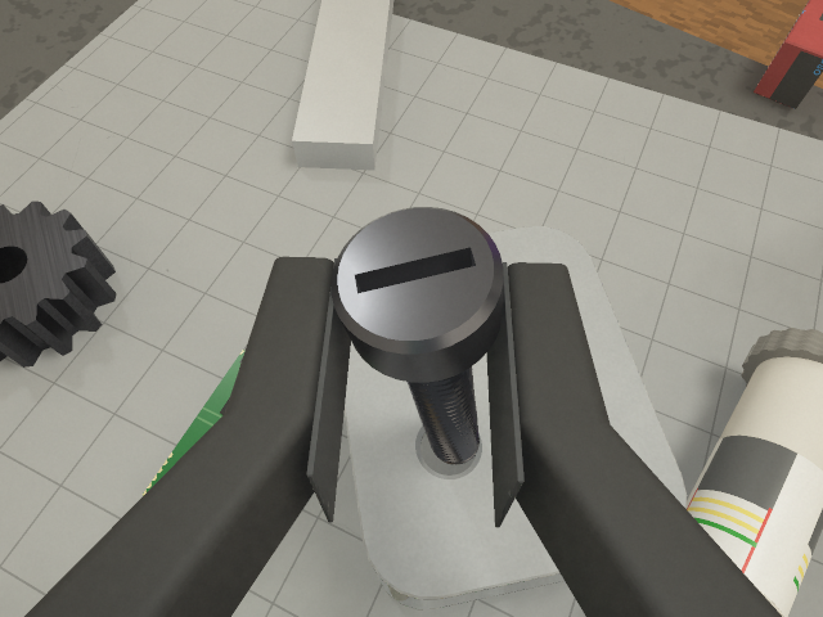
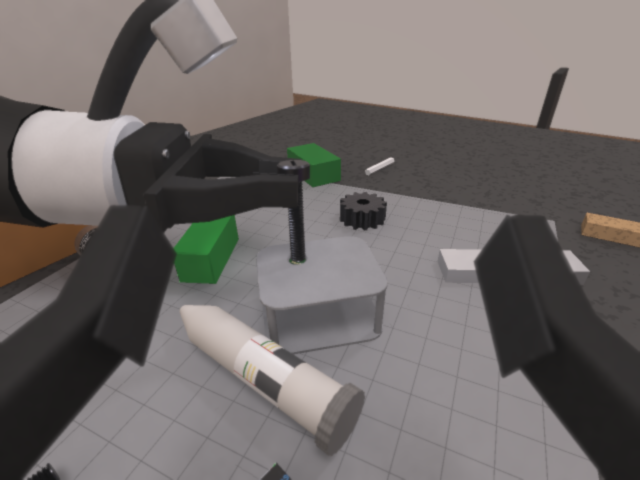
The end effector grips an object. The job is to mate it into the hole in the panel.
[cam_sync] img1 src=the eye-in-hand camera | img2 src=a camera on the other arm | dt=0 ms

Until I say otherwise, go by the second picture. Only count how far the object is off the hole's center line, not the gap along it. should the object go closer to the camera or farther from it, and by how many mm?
farther from the camera, 1.3 mm
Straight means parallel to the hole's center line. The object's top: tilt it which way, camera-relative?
Toward the camera.
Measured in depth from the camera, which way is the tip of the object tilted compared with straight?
Toward the camera
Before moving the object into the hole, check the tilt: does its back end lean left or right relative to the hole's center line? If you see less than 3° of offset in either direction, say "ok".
ok
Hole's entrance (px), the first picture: (448, 445)
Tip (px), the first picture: (455, 441)
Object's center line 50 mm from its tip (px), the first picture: (427, 324)
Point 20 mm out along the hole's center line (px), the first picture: (455, 411)
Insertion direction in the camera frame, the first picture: [0.00, 0.49, 0.87]
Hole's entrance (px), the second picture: (297, 258)
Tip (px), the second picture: (298, 258)
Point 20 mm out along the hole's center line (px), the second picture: (295, 232)
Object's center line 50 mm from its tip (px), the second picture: (294, 184)
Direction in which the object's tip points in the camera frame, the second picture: [0.02, 0.91, 0.42]
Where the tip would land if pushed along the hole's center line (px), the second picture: (298, 259)
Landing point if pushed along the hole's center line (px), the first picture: (454, 442)
